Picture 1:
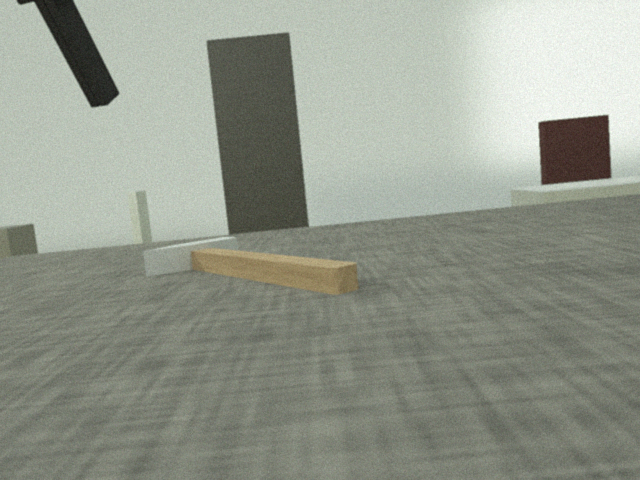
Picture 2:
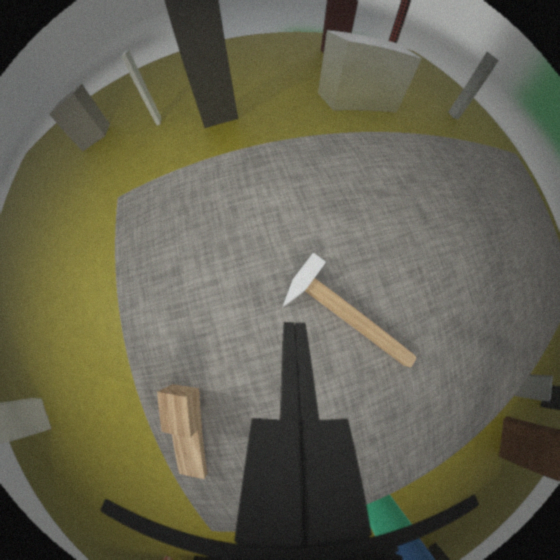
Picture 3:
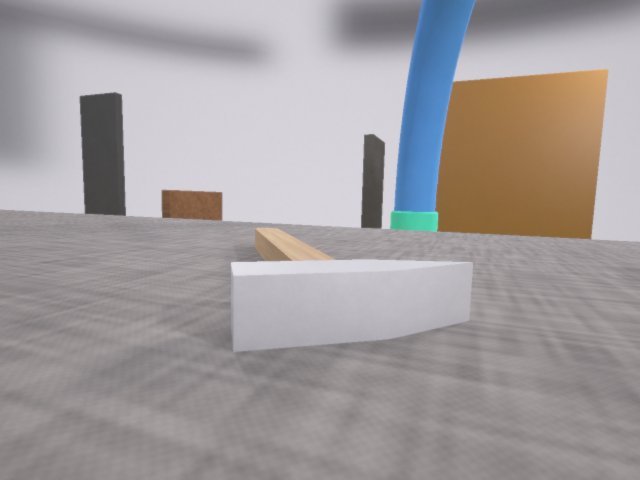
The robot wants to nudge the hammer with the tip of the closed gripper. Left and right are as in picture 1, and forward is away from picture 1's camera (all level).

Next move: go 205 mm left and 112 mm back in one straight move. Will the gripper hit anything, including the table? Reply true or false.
false
